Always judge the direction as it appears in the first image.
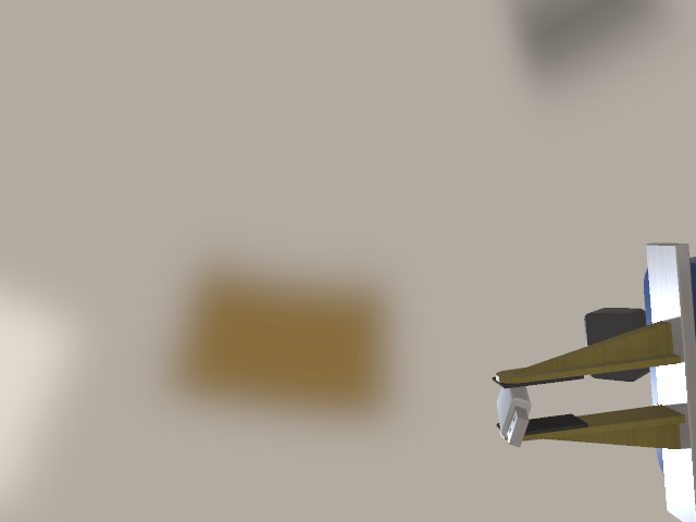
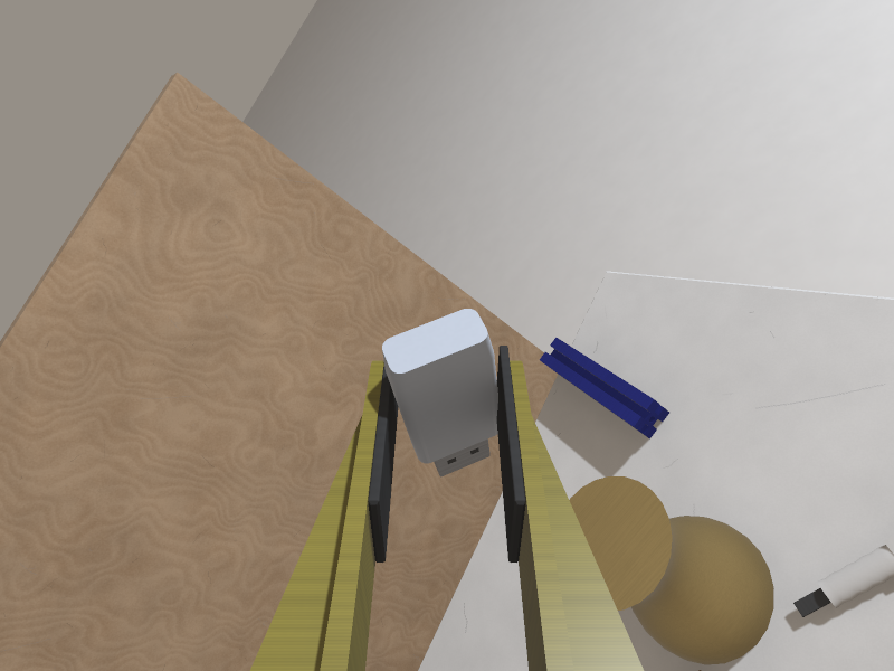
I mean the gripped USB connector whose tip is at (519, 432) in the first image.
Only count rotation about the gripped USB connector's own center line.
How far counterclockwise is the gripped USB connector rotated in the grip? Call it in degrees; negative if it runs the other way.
-22
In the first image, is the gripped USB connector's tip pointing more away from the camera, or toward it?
Toward
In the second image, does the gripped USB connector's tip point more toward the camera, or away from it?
Away
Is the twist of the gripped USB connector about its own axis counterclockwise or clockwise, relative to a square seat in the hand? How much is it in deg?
Clockwise, 22 deg
